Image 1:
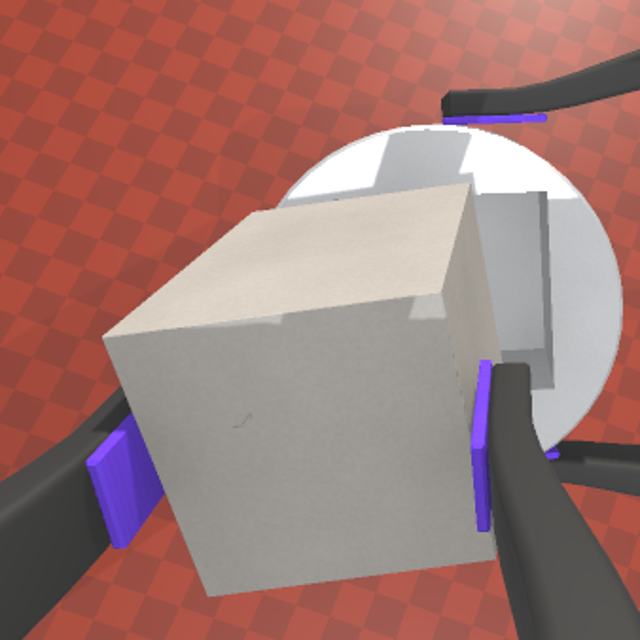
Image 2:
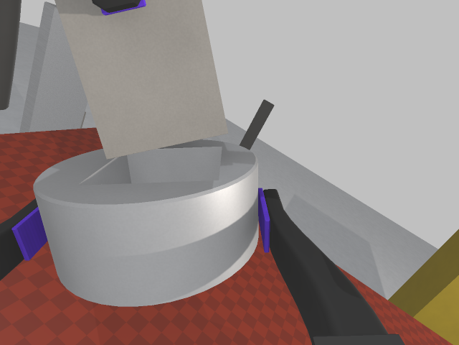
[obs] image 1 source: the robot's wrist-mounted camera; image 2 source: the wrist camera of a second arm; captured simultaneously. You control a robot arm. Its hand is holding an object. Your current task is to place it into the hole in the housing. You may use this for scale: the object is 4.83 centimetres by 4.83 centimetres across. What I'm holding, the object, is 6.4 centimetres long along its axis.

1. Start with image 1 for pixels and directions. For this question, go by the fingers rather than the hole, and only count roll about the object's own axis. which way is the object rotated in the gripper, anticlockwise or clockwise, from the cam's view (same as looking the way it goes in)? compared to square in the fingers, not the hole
anticlockwise
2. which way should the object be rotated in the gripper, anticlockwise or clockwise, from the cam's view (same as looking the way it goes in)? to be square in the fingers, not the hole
clockwise
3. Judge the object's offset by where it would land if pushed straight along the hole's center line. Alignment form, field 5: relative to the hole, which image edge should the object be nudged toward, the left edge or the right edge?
Right edge
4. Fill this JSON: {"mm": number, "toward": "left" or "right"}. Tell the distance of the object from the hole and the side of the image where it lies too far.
{"mm": 14, "toward": "left"}
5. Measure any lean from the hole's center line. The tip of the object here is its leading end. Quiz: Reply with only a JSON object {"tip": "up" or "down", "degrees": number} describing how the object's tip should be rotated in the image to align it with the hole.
{"tip": "down", "degrees": 9.2}
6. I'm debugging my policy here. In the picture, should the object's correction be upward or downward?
Downward
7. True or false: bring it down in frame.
True
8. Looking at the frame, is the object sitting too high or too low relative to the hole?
Too high
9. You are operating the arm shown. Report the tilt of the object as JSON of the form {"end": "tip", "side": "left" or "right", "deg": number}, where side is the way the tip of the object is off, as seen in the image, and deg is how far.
{"end": "tip", "side": "right", "deg": 2.5}
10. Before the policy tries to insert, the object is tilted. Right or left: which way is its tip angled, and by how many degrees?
Right, 2.5 degrees
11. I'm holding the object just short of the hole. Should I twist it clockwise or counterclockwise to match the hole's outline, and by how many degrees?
Clockwise, 6.0 degrees.
